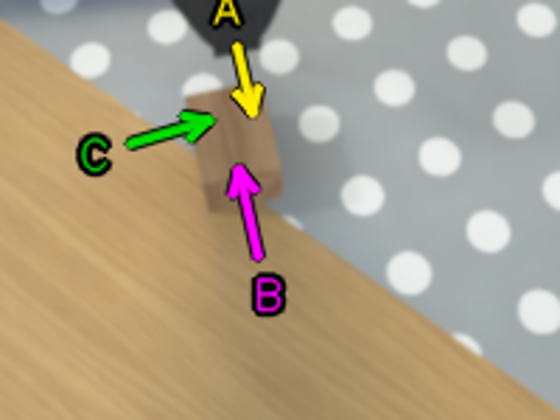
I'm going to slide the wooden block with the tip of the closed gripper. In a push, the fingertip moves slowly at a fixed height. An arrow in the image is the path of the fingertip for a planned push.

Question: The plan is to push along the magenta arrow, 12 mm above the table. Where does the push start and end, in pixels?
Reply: From (258, 256) to (238, 170)

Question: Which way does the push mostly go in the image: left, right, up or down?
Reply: up

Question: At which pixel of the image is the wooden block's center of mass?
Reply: (234, 147)

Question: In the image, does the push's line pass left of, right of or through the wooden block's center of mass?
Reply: Through it

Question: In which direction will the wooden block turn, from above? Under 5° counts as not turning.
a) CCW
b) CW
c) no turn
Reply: c
